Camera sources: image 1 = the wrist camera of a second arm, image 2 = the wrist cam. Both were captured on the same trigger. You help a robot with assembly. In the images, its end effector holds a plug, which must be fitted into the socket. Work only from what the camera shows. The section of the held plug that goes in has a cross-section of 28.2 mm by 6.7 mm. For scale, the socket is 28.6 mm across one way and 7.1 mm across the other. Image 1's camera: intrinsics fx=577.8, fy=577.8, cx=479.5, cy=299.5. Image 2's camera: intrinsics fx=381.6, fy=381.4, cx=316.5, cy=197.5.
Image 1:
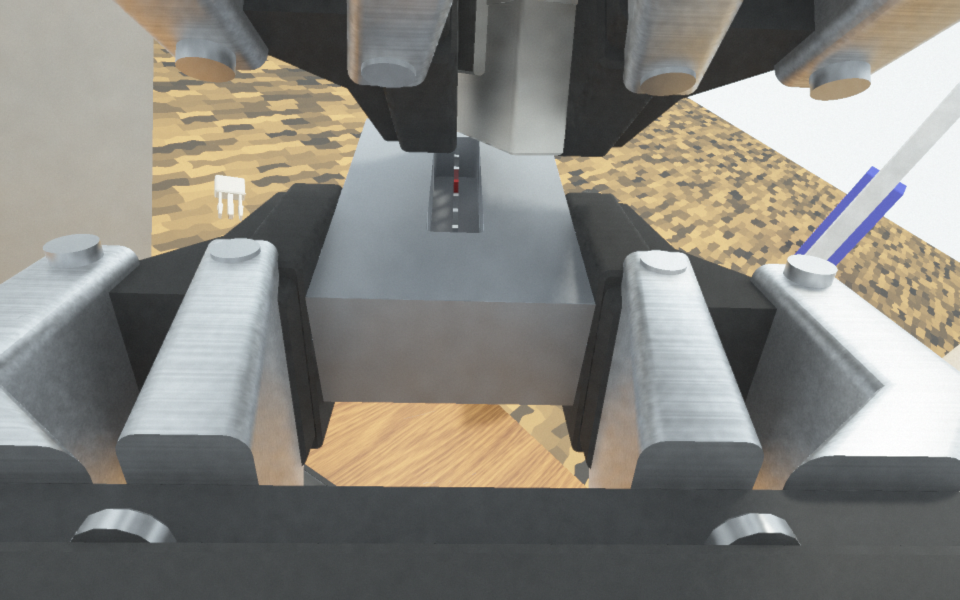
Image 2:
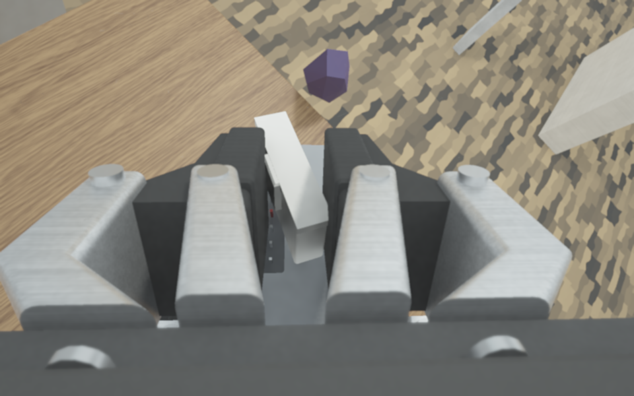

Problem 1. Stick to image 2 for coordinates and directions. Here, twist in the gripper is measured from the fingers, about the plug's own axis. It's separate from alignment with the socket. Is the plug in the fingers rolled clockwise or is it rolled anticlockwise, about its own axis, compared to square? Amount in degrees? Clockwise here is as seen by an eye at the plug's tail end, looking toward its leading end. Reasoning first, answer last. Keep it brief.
Across its leading end, its midline runs from (276, 213) to (302, 206)
Square in the fingers, that would run from (275, 209) to (303, 210)
So it's rolled about 18° anticlockwise
=> Anticlockwise, 18°
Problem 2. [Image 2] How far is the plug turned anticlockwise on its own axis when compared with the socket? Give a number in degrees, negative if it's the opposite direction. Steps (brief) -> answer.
Across its leading end, its midline runs from (276, 213) to (302, 206)
Matched to the socket, that would run from (275, 209) to (303, 209)
So it's rolled about 18° anticlockwise
=> 18
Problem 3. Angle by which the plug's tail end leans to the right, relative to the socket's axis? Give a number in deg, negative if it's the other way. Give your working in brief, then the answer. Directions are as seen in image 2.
Leading end at (289, 209)
10 mm back along its center line: (290, 185)
If it were straight, that would be at (289, 196)
The difference has a component of 1.9 px to the right
At about 4.57 px/mm, that's 1.9 / 4.57 = 0.4 mm
Its tail end leans asin(0.4 / 10) = 2° that way, so its leading end points to the left
=> 2
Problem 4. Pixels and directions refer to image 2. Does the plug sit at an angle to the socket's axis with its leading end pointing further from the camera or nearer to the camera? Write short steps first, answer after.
If it were straight, the plug would be seen about 16° from end-on
It's seen about 32° from end-on
Its tail end leans 32 - 16 = 16° further from the camera, so its leading end points nearer to the camera
=> Nearer
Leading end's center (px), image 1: (493, 138)
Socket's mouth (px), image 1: (456, 178)
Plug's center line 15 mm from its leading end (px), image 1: (501, 14)
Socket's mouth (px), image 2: (270, 216)
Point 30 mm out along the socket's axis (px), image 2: (262, 173)
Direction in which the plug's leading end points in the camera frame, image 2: [-0.07, 0.56, 0.83]
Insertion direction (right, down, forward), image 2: [-0.07, 0.31, 0.95]
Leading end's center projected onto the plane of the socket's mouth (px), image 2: (289, 216)
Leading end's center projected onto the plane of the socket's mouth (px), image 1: (490, 178)
